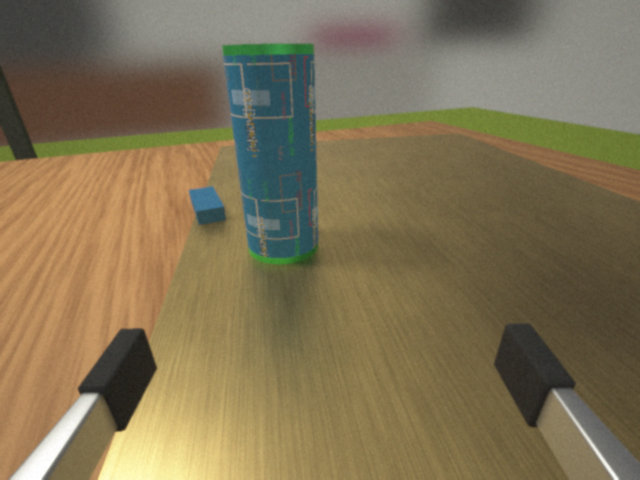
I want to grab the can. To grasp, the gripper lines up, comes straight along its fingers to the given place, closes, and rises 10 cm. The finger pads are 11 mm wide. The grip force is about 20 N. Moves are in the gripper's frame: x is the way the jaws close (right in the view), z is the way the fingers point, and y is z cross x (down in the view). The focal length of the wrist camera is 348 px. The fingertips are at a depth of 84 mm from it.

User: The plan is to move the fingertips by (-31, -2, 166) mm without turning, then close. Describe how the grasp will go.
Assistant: It's held firmly, and lifts cleanly.

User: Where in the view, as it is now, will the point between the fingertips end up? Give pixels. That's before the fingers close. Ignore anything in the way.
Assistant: (275, 157)

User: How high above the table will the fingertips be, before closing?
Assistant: 69 mm

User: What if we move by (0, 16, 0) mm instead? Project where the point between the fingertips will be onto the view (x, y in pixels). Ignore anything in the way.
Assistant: (325, 392)

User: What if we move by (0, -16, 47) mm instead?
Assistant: (322, 207)
